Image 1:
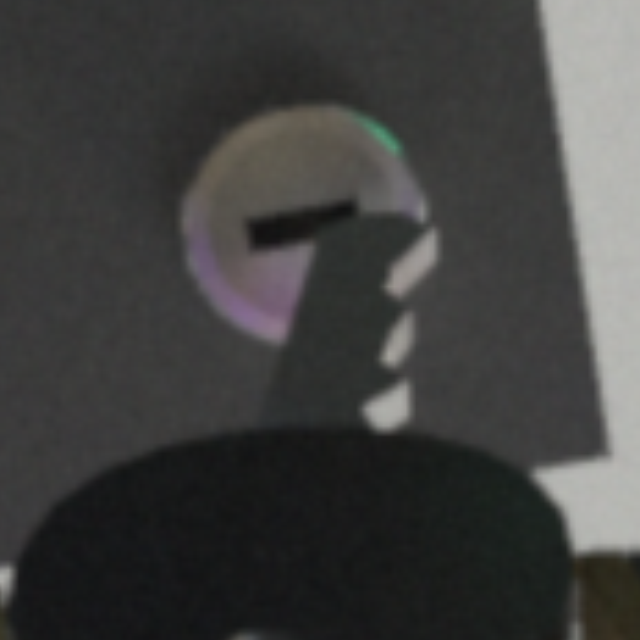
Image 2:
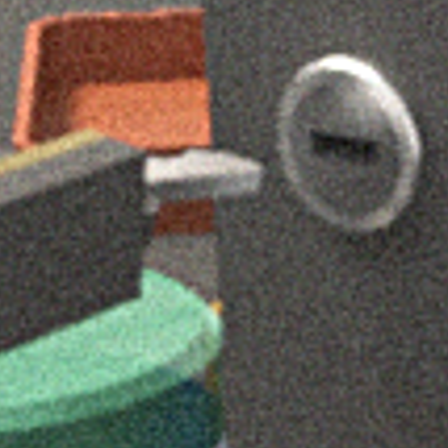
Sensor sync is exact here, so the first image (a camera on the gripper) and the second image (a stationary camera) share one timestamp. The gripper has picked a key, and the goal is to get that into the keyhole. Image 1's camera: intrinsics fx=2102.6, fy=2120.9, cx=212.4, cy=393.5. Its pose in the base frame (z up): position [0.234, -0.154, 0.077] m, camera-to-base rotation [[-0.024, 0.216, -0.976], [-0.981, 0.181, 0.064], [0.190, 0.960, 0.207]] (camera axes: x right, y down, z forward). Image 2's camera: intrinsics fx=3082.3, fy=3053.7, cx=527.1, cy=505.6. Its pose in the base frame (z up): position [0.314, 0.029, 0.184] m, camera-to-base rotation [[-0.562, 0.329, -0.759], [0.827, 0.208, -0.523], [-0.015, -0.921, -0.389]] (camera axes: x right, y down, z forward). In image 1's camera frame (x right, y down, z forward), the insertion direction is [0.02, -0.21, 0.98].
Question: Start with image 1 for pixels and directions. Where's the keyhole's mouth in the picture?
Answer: (303, 226)

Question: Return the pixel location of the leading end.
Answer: (384, 226)

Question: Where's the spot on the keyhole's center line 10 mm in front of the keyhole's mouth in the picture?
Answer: (307, 246)

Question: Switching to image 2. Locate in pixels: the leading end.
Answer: (237, 169)

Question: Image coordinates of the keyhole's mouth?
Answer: (345, 148)

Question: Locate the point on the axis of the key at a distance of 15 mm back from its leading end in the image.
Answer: (162, 176)

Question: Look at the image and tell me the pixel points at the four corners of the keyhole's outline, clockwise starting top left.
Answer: (310, 129), (379, 141), (380, 168), (311, 155)

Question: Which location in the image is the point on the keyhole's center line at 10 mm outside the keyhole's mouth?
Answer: (281, 173)

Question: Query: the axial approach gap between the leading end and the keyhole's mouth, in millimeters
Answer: 10 mm

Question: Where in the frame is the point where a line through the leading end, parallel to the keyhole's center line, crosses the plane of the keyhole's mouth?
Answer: (302, 144)

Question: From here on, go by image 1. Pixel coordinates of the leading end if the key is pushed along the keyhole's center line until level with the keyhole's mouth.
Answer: (375, 207)

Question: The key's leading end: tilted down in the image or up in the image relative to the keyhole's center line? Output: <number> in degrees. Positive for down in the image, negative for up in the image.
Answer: -15

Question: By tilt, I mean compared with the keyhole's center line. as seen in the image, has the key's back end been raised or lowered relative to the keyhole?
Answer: it's been lowered.

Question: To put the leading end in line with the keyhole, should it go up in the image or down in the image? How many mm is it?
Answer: down, 1 mm

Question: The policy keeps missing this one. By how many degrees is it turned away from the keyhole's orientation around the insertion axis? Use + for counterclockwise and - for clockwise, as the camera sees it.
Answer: -7°

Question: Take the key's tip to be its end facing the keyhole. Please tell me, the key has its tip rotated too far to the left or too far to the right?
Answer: Too far to the right.

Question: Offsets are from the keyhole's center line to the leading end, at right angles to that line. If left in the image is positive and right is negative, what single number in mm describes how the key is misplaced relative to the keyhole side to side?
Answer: -5 mm

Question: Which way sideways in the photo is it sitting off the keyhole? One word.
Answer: right
